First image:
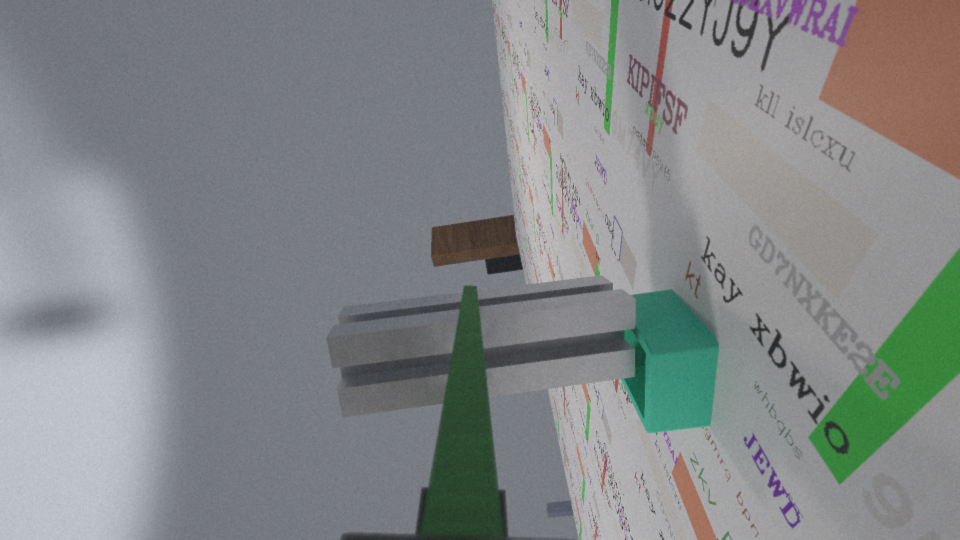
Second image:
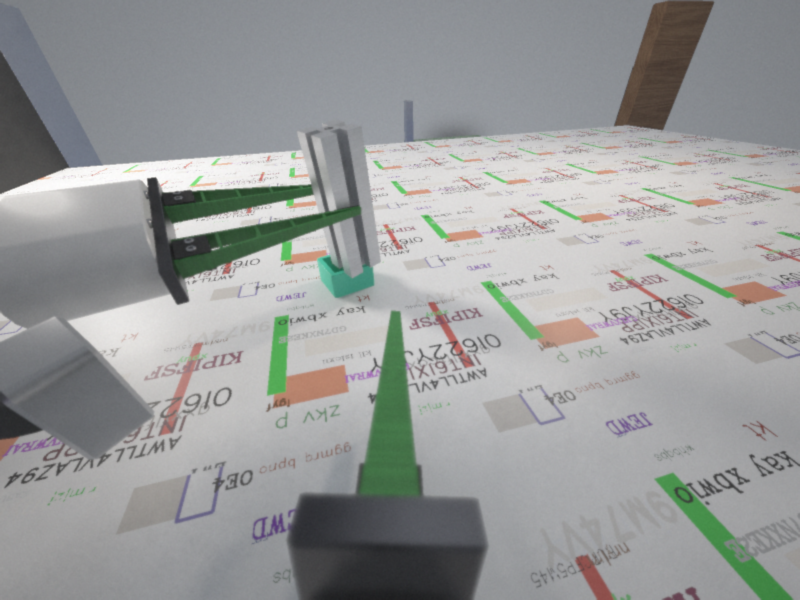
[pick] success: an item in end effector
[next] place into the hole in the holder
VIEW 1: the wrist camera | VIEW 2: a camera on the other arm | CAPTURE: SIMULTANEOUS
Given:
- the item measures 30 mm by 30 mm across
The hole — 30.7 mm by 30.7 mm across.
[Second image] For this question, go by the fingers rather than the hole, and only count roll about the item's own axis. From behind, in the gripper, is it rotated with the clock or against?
against

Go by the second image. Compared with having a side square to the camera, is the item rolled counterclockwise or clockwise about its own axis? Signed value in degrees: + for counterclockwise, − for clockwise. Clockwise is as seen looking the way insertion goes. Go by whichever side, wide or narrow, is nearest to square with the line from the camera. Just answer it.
29
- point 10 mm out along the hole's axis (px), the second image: [342, 250]
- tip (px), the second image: [356, 262]

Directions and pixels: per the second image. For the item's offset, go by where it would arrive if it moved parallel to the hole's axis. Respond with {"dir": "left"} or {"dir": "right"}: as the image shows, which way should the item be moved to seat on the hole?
{"dir": "left"}
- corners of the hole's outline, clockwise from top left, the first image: [618, 308], [645, 353], [644, 420], [618, 368]

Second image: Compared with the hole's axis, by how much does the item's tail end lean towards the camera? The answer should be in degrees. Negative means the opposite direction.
6

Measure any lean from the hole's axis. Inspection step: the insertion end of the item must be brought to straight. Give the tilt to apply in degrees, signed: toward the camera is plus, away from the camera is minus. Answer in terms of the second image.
6°
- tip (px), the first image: [617, 322]
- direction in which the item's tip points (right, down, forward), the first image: [0.99, -0.12, 0.07]
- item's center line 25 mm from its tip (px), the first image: [553, 331]
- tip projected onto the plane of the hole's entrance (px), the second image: [356, 266]

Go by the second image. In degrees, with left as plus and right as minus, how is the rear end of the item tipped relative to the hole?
+4°
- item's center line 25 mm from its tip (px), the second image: [351, 237]
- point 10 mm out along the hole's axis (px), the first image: [604, 365]

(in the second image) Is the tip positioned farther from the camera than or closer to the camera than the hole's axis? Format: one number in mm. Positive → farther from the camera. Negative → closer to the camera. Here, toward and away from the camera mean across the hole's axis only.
-12.4

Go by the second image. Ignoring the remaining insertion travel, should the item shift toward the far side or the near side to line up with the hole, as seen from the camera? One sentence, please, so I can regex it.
It should shift toward the far side.
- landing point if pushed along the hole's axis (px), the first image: [626, 321]

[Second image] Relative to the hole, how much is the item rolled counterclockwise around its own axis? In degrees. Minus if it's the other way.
9

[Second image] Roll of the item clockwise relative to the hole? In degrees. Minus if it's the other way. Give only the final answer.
-9
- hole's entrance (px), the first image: [630, 361]
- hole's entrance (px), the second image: [344, 260]
